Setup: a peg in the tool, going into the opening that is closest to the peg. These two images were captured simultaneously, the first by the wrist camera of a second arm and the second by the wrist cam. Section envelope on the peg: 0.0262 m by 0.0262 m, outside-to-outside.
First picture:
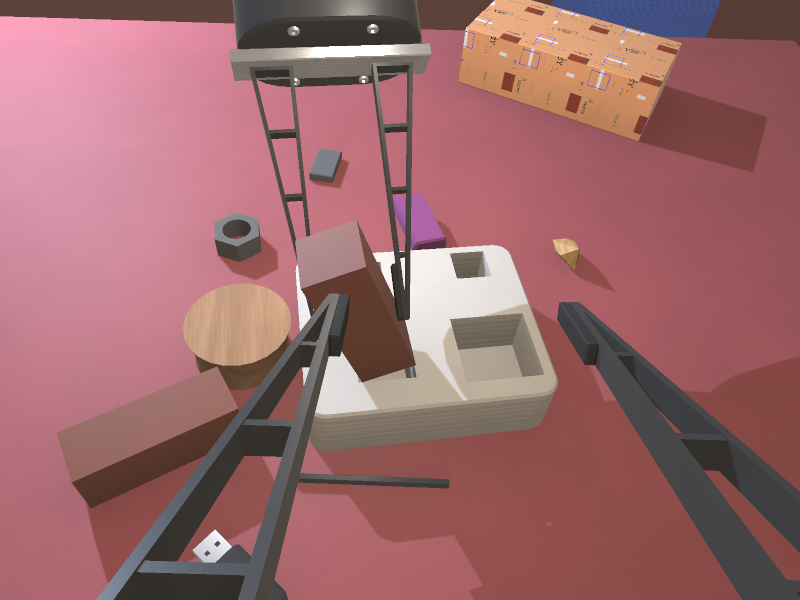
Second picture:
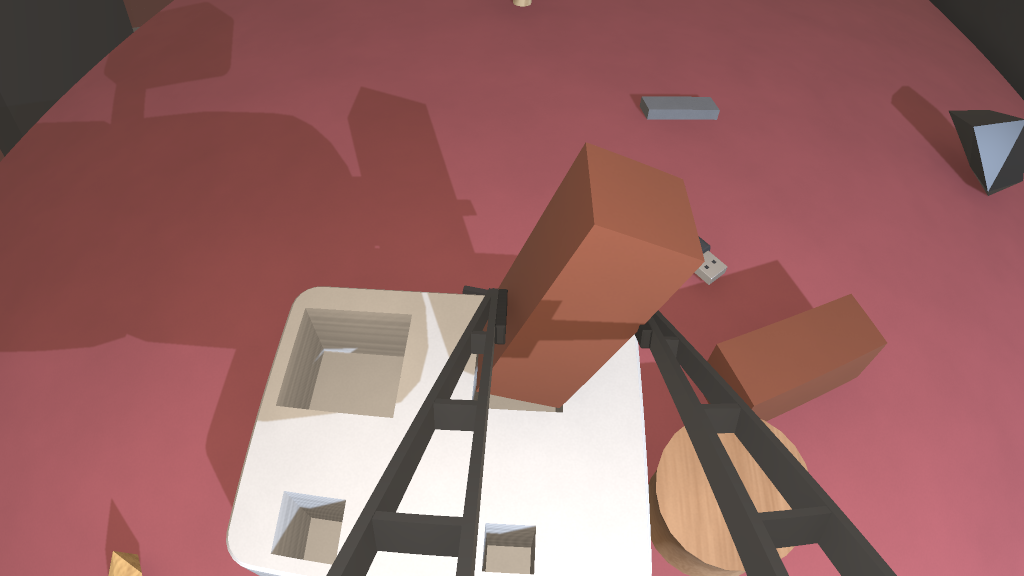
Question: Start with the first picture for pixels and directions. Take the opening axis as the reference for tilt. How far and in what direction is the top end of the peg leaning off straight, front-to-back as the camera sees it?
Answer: 4.4° toward the camera
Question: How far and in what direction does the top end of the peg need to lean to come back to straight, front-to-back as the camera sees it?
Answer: 4.4° away from the camera
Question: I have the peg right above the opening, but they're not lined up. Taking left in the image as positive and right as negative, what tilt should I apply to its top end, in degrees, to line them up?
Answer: -19.5°
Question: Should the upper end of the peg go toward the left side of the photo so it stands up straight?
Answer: No
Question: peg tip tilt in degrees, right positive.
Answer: 19.5
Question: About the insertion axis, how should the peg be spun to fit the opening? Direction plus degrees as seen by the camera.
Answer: CW 1.5°
